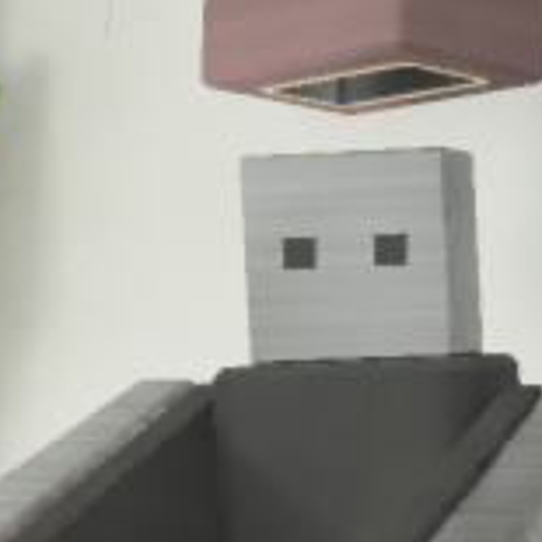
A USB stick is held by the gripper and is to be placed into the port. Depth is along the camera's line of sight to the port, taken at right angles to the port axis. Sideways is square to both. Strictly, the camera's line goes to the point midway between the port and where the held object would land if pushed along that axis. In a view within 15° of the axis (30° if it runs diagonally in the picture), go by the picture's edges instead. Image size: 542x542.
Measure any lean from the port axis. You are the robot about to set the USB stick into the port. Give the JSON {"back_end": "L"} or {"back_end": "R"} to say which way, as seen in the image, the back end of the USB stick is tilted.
{"back_end": "R"}

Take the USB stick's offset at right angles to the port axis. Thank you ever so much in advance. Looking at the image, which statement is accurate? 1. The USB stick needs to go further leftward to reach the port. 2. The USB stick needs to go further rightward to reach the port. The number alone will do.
2

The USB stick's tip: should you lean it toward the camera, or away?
away
